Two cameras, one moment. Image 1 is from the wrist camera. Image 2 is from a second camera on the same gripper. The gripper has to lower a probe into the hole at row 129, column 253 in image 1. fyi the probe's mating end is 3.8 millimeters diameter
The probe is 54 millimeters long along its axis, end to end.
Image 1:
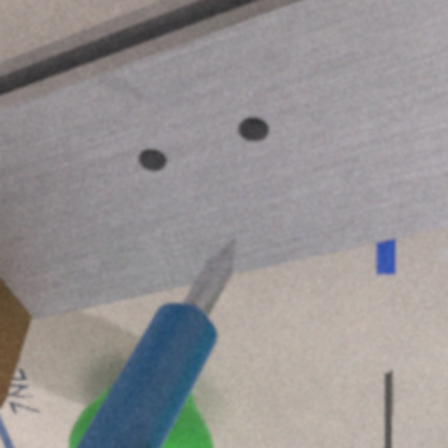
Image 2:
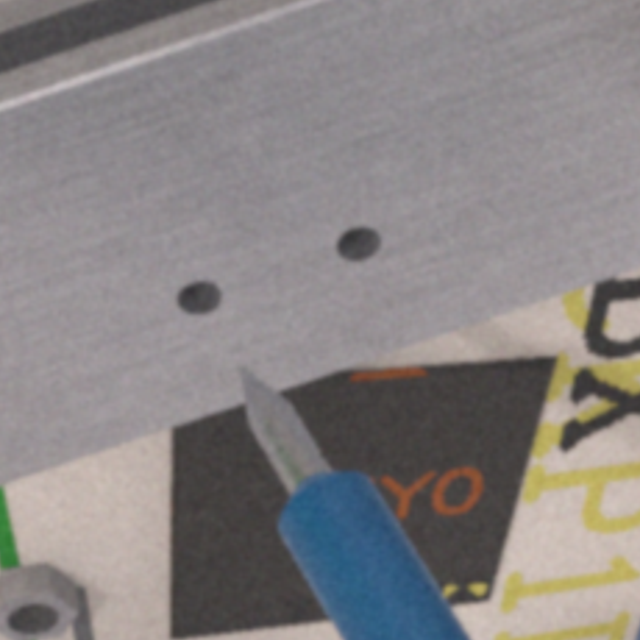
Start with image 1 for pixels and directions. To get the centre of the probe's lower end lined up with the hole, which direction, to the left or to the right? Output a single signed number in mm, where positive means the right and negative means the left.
0.3
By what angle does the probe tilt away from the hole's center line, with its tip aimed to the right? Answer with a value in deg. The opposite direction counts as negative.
15
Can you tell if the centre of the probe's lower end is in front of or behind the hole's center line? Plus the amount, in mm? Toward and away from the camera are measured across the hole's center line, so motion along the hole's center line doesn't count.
6.2 mm behind
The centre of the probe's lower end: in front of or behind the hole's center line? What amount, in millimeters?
6.2 mm behind
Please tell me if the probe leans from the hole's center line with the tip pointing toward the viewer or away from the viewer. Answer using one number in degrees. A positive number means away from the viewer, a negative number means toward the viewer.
-1
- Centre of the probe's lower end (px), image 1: (234, 240)
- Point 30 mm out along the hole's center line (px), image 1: (229, 290)
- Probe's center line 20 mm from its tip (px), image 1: (174, 348)
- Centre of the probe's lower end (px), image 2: (242, 368)
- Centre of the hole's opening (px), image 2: (199, 298)
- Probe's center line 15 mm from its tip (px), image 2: (319, 496)
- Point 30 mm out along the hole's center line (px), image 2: (252, 546)
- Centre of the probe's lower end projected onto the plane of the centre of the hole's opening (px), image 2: (214, 248)
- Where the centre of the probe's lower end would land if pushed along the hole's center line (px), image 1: (245, 163)
